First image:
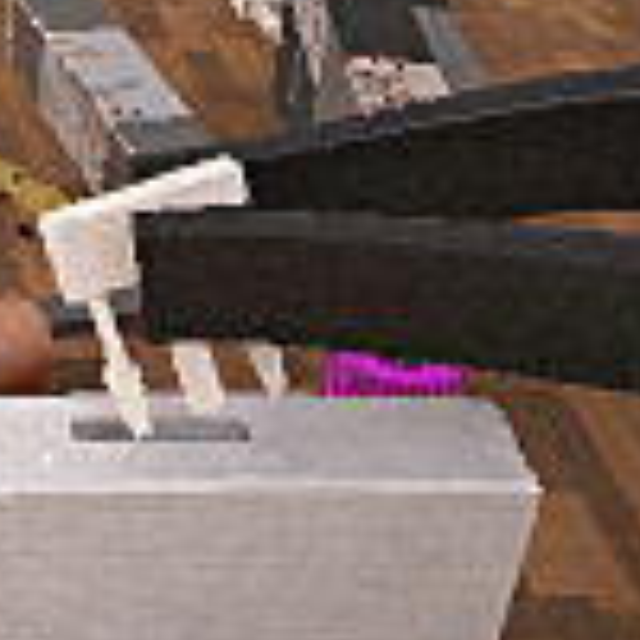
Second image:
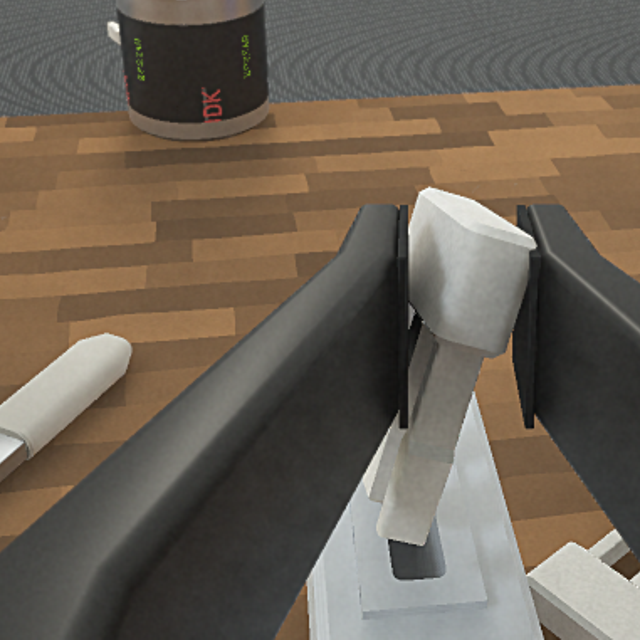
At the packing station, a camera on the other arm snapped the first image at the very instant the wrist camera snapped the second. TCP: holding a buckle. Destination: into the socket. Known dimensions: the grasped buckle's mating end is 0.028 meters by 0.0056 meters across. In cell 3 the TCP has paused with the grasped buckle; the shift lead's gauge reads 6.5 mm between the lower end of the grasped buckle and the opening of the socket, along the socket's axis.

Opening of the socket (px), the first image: (159, 429)
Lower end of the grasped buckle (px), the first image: (208, 409)
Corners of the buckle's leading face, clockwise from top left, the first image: (131, 428), (280, 381), (286, 390), (135, 439)
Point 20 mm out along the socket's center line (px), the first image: (171, 325)
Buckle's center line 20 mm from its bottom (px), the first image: (171, 293)
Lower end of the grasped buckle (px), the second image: (385, 497)
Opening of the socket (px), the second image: (406, 495)
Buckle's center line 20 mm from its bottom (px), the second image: (432, 347)
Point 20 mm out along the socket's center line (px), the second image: (409, 376)
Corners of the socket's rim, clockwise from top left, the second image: (371, 426), (417, 423), (448, 577), (393, 581)
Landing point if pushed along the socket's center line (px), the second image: (385, 534)
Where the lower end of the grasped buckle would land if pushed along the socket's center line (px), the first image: (204, 442)
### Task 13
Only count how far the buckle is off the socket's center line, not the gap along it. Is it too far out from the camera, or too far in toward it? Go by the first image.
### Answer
Too far in toward the camera, 1.9 mm.
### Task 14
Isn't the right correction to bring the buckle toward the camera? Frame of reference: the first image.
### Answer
No
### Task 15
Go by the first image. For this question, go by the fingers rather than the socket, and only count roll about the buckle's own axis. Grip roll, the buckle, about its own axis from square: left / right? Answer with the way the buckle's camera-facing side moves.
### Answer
Right
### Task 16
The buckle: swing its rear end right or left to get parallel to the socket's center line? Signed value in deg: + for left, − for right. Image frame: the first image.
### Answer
-24
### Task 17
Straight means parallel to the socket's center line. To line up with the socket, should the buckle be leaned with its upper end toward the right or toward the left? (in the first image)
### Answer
Its upper end should be leaned toward the right.
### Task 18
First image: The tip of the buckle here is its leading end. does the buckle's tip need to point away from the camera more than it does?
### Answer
yes
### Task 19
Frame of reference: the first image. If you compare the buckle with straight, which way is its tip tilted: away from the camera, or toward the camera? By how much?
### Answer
Toward the camera, 14 degrees
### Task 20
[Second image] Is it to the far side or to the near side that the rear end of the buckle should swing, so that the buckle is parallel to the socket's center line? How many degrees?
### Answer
Near side, 23°
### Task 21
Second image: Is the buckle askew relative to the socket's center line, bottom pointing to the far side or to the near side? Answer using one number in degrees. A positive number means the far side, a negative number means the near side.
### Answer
-23
